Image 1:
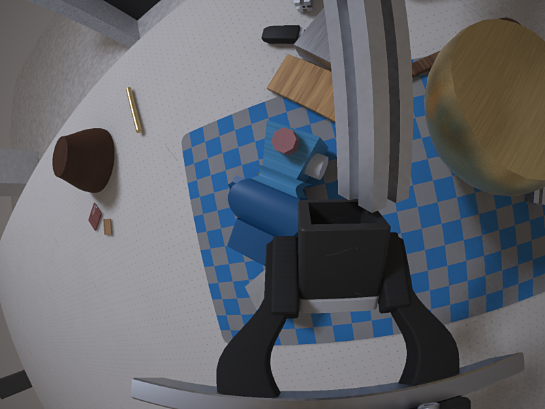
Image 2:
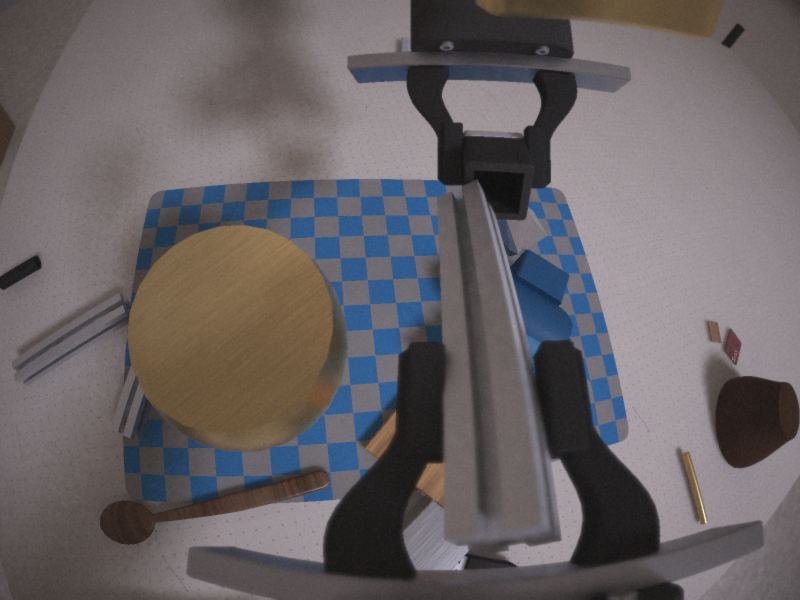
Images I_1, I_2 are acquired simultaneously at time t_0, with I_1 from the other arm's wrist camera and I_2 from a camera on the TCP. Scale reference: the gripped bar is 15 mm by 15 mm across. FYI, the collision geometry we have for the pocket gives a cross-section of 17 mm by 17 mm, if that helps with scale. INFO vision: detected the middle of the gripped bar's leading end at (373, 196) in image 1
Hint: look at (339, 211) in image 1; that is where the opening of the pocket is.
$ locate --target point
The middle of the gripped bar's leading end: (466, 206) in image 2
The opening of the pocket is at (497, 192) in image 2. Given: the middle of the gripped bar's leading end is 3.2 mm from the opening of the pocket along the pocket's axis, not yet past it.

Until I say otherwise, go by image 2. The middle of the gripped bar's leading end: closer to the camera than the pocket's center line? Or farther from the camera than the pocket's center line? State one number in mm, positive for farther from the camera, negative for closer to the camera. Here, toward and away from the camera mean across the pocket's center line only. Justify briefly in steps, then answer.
Image 2: tip at (466, 206), pocket at (497, 192)
Image 1: tip at (373, 196), pocket at (339, 211)
Let g be the gap along the axis, d the offset away from image 2's camera, and s the offset to the right in image 2
s ≈ -11.0 mm
In image 2 it looks 3.1 mm out along the axis: 0.55 g + 0.83 d + 0.06 s = 3.1
In image 1 it looks 5.0 mm out along the axis: 0.94 g + 0.33 d - 0.11 s = 5.0
Solving: g = 3.2 mm, d = 2.4 mm
So: 2.4

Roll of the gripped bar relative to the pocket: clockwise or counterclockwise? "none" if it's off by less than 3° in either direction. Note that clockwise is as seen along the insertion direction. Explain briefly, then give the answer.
Across its tip, its midline runs from (447, 215) to (486, 197)
Matched to the pocket, that would run from (444, 206) to (488, 206)
So it's rolled about 28° counterclockwise
So: Counterclockwise

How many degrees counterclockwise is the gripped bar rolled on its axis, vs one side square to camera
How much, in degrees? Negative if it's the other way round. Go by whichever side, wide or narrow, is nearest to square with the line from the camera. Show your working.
Across its tip, its midline runs from (447, 215) to (486, 197)
Square to the camera, that would run from (445, 209) to (488, 202)
So it's rolled about 17° counterclockwise
So: 17

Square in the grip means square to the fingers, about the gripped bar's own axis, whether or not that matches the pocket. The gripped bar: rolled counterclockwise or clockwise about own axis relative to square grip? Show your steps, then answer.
Across its tip, its midline runs from (447, 215) to (486, 197)
Square in the fingers, that would run from (444, 206) to (488, 206)
So it's rolled about 28° counterclockwise
So: Counterclockwise

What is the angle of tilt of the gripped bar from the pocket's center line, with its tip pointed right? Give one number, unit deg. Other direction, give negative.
-4

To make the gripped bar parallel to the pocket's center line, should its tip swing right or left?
Right

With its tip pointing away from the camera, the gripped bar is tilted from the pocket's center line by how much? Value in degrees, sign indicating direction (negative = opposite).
6

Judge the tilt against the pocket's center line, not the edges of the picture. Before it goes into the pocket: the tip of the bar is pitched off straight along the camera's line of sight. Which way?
Away from the lens
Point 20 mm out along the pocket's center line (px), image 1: (341, 138)
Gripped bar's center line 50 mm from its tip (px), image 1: (366, 16)
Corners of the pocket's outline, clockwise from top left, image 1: (308, 202), (362, 201), (377, 222), (311, 224)
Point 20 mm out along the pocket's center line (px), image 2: (502, 228)
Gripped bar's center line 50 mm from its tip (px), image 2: (482, 306)
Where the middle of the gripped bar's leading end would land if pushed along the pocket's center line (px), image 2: (466, 201)
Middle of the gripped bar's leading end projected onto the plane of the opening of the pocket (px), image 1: (372, 206)

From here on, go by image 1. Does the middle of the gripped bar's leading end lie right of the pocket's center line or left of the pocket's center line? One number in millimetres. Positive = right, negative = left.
9.3

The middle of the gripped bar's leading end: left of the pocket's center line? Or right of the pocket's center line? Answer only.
Right
